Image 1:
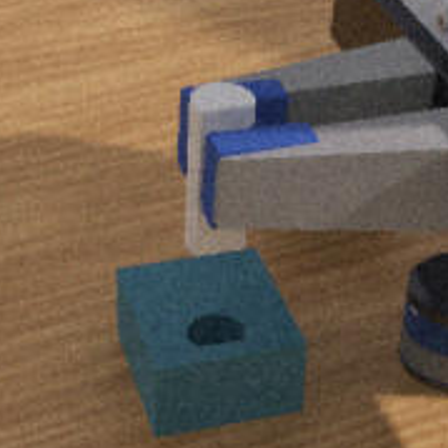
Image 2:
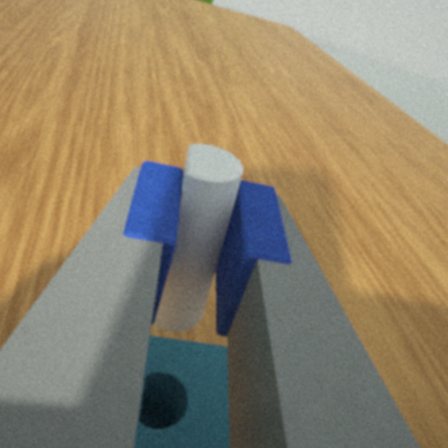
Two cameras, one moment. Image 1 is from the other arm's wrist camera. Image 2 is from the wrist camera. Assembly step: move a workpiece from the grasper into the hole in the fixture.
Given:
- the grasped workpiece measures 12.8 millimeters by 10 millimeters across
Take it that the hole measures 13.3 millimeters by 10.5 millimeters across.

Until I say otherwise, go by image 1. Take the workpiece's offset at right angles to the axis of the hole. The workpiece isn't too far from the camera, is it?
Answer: No, it isn't.
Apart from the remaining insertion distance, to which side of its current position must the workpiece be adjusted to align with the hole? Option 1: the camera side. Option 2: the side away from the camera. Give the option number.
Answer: 2
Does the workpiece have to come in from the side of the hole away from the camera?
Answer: No
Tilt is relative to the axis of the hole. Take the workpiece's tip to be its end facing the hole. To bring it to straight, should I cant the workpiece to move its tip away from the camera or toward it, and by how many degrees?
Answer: Tip toward the camera, 3.0°
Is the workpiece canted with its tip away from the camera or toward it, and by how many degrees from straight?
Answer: Tip away from the camera, 3.0°
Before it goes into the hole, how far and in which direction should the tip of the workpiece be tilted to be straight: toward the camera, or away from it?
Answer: 3.0° toward the camera
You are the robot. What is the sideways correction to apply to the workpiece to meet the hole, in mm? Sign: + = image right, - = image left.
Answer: +1.0 mm
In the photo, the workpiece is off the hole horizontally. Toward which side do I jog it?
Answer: The right side
